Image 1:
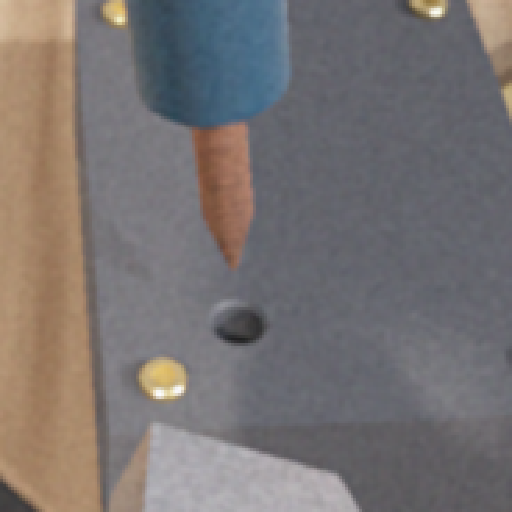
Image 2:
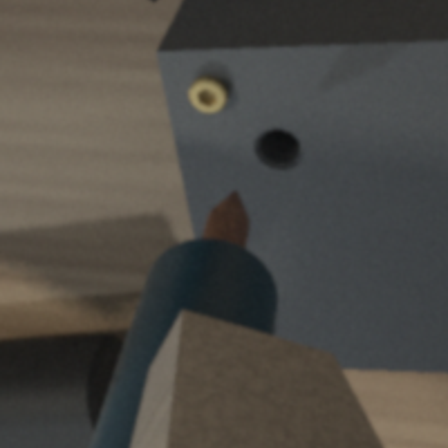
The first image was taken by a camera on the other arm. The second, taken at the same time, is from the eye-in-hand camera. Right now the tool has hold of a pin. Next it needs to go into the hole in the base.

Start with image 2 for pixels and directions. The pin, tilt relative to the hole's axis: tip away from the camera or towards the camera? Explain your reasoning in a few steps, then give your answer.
If it were straight, the pin would be seen about 38° from end-on
It's seen about 28° from end-on
Its tail end leans 38 - 28 = 10° towards the camera, so its tip points away from the camera
=> away
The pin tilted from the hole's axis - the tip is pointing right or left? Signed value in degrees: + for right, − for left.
-3
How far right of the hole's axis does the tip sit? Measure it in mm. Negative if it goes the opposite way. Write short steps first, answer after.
Tip at x=235, y=193, hole at x=279, y=149
Gap along the axis ≈ 11.3 mm
Pushed straight in, it lands at x=254, y=137
Its miss has a component of 27.2 px left
Scale that way ≈ 8.53 px/mm
Offset = 27.2 / 8.53 = 3.2 mm
=> -3.2
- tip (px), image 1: x=233, y=267
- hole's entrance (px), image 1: x=238, y=322
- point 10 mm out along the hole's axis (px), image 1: x=246, y=254
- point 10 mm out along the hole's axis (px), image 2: x=264, y=198
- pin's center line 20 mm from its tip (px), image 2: x=212, y=289
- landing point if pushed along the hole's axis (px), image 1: x=224, y=344
